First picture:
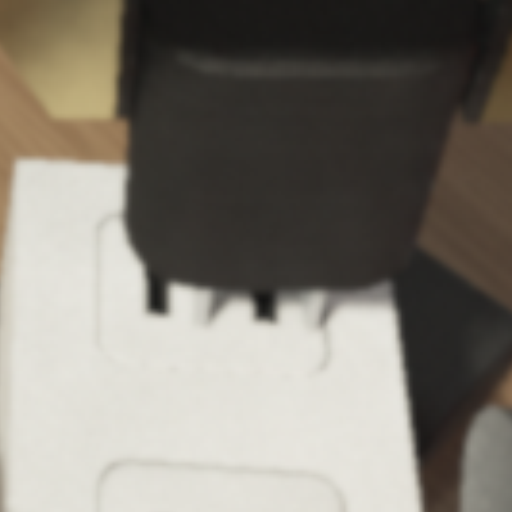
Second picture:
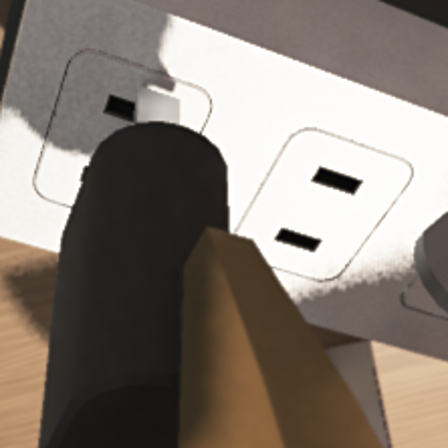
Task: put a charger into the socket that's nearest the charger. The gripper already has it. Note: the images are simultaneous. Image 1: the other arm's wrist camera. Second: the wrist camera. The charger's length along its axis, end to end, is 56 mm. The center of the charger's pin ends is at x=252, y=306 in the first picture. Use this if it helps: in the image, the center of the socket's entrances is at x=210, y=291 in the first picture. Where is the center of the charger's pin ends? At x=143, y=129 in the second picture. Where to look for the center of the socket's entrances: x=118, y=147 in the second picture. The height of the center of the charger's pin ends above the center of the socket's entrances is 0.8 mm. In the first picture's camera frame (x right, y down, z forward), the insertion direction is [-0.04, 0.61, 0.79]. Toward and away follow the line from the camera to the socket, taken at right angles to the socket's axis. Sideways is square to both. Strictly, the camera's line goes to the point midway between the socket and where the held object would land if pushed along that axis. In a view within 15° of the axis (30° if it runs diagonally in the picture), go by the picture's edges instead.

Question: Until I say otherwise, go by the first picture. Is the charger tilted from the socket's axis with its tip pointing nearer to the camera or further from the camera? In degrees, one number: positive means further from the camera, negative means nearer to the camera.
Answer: 3

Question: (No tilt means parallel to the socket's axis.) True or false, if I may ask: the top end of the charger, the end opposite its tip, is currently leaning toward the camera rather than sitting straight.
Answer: True
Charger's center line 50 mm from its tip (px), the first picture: x=302, y=32

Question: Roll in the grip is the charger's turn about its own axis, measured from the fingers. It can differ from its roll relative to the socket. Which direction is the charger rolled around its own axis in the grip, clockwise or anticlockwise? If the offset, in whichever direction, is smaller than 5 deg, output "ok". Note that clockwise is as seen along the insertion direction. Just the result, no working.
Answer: ok
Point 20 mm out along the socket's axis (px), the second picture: x=113, y=233

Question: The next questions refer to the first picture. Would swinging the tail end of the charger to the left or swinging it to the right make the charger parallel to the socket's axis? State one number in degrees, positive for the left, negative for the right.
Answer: -5

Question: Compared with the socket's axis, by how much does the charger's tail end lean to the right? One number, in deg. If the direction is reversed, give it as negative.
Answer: -5

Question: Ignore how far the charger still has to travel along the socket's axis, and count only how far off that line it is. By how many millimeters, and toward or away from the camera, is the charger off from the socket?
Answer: 0.7 mm toward the camera.

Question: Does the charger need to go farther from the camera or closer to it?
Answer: Farther from the camera, by 0.7 mm.
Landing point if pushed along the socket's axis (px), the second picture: x=143, y=126
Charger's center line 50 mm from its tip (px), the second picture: x=131, y=415
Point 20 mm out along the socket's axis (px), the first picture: x=241, y=192
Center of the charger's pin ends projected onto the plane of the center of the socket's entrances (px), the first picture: x=251, y=310
